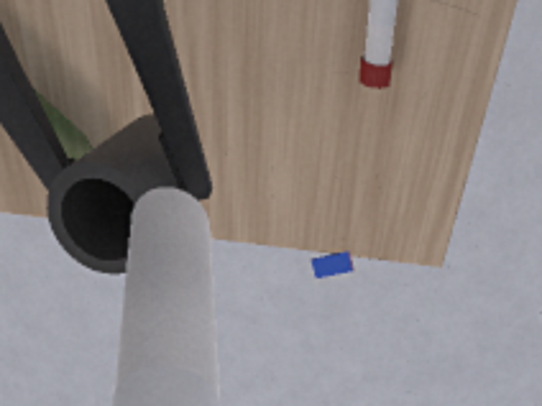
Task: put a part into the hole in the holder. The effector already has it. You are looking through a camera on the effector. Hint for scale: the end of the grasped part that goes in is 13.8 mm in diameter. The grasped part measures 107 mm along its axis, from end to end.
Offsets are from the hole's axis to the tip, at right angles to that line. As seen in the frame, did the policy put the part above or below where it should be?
Above
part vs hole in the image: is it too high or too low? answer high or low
high
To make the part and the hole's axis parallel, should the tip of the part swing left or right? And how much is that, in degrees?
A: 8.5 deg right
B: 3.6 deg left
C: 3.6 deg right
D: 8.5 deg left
A
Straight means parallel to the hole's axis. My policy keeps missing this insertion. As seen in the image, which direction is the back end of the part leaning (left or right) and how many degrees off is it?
Right, 8.5 degrees
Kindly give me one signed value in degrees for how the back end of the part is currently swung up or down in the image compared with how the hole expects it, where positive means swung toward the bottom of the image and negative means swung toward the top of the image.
+10.1°
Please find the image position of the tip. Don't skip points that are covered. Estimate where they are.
(171, 223)
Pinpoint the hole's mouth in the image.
(101, 221)
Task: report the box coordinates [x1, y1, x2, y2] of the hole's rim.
[61, 178, 141, 260]
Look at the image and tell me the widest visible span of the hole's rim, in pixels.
91
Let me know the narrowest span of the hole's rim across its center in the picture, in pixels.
71
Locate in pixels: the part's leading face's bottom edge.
(177, 256)
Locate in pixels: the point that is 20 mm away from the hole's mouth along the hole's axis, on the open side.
(69, 253)
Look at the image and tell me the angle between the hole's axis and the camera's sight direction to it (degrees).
23.2
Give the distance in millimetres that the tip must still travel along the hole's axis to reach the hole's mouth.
8 mm
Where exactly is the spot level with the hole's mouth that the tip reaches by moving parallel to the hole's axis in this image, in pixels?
(179, 211)
